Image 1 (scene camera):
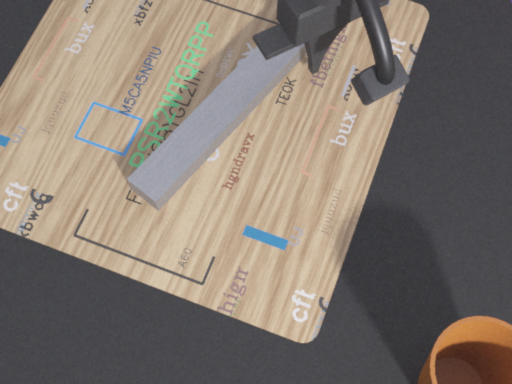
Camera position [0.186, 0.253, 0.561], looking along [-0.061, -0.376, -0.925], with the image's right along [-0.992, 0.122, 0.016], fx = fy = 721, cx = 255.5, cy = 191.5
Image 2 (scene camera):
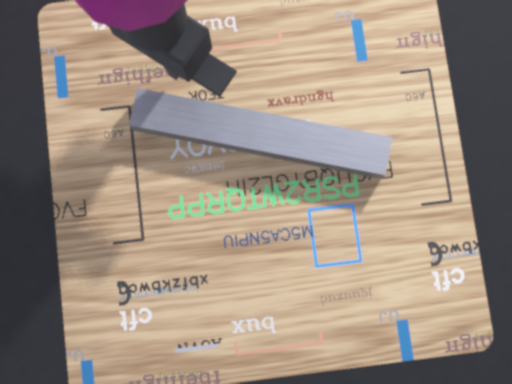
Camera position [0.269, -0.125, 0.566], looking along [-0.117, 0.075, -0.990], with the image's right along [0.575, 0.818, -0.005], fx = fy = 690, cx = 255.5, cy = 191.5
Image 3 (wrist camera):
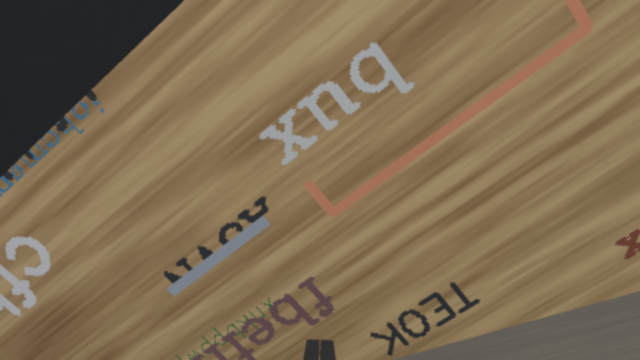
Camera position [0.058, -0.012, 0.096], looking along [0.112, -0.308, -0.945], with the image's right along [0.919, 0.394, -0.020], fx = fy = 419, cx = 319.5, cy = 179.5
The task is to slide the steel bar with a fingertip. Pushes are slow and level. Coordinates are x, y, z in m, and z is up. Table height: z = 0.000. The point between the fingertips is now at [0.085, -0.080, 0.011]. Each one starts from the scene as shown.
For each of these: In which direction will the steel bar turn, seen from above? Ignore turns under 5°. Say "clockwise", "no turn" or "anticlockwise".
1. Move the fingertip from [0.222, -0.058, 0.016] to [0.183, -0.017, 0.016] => anticlockwise
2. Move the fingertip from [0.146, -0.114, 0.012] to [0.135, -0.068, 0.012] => clockwise
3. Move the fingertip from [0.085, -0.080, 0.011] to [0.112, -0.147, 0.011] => anticlockwise
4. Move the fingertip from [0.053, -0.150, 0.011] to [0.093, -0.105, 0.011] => no turn
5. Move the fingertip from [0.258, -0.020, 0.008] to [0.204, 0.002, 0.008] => anticlockwise
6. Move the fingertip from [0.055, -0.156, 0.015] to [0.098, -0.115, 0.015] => no turn
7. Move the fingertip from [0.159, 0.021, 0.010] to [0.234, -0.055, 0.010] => clockwise
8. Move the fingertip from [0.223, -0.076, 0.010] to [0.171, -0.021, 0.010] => anticlockwise
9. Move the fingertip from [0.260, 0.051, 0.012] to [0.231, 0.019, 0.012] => no turn
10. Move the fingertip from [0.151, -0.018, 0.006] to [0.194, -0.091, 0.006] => clockwise
